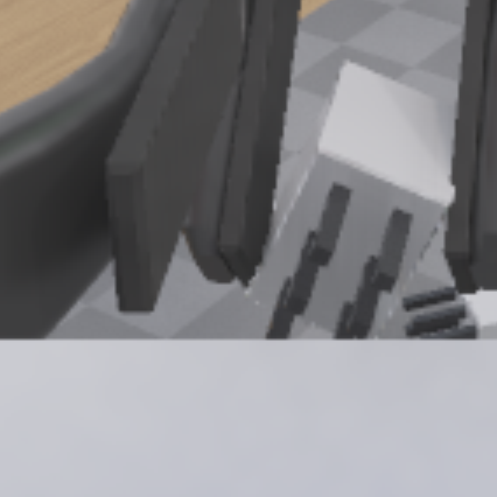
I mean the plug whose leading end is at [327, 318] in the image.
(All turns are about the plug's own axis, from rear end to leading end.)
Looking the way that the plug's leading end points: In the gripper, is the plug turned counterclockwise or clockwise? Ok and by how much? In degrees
counterclockwise, 27 degrees

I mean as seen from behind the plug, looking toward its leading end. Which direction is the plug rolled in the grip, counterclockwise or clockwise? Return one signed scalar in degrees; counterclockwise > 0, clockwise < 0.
+27

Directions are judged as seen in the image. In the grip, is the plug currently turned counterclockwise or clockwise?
clockwise

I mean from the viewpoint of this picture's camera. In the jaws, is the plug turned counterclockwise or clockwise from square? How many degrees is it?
clockwise, 27 degrees
